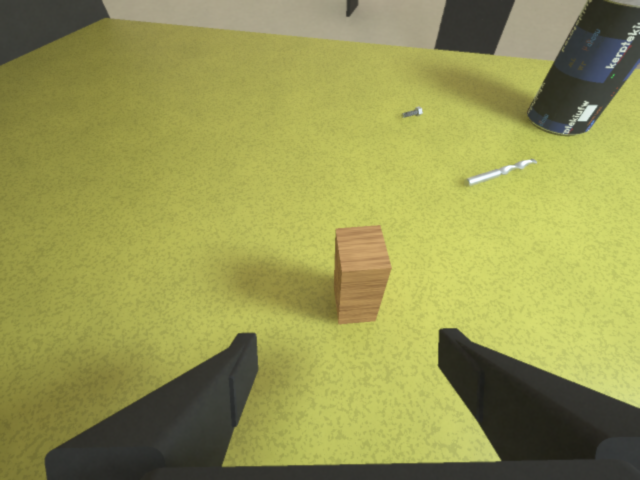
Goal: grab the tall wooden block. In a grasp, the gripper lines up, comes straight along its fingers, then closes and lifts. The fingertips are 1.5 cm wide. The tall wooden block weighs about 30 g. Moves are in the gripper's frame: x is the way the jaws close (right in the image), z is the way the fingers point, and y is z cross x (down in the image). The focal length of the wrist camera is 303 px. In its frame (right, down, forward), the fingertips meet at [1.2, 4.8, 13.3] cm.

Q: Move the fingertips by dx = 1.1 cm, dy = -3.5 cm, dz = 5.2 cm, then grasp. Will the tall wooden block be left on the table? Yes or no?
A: No

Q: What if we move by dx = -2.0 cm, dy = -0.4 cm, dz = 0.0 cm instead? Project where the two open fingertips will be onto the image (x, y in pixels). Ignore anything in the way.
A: [211, 344] and [391, 340]

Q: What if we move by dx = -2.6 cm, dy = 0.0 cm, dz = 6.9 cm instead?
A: [240, 302] and [358, 299]

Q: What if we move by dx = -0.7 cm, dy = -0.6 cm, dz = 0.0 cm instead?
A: [241, 338] and [422, 334]

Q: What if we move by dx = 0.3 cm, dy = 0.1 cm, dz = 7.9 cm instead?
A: [284, 298] and [398, 295]
